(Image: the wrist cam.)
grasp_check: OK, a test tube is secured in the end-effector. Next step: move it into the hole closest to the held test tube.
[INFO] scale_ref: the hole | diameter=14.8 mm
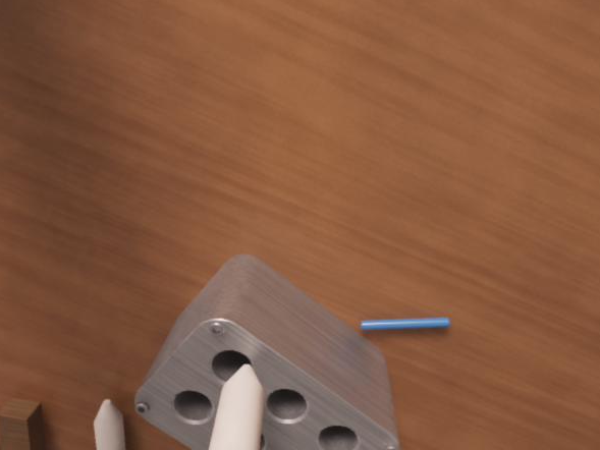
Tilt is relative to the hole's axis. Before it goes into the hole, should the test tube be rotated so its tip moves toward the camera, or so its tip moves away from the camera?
It should be rotated so its tip moves toward the camera.

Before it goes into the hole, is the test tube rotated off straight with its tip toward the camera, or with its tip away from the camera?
It's rotated with its tip away from the camera.

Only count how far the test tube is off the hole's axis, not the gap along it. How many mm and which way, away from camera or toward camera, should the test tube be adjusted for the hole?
3.7 mm away from the camera.

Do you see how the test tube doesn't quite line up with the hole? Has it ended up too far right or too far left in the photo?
It's ended up too far right.

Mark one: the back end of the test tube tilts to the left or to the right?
right

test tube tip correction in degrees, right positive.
4
